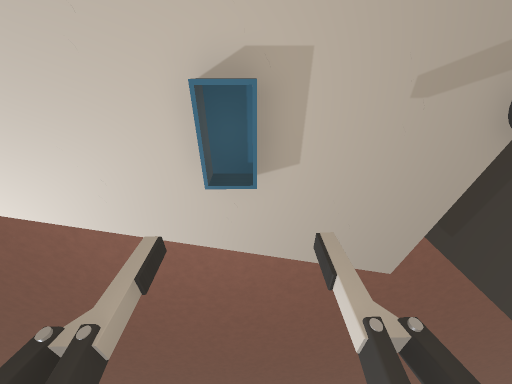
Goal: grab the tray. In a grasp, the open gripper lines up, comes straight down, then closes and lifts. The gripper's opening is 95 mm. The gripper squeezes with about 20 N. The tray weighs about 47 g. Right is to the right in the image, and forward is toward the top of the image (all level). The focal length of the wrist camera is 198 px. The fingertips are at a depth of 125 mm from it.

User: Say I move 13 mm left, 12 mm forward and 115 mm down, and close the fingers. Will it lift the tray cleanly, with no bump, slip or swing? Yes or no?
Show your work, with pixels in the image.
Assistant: Open fingertips: [189, 158] and [276, 156]
Their height above the table: 8 mm
Way in: clear.
The fingers overlap it by 25 mm from their tips.
Width at the pads: 54 mm
Once gripped, the pads press on it head-on.
Weight: about 47 g
Center of mass: [229, 136], 25 mm horizontally from the middle of where it's gripped
The pads can hold that.
Answer: Yes

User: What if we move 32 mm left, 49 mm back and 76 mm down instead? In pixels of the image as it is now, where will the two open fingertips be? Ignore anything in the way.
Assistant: [172, 224] and [259, 222]

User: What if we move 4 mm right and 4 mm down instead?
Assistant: [173, 238] and [319, 235]

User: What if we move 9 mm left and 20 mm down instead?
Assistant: [163, 223] and [295, 220]

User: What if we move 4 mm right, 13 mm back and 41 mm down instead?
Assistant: [190, 218] and [303, 215]

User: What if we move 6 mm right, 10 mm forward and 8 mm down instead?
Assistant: [176, 222] and [323, 219]

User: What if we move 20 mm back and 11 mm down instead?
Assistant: [176, 252] and [306, 249]

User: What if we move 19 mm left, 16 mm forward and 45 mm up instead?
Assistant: [64, 299] and [303, 293]
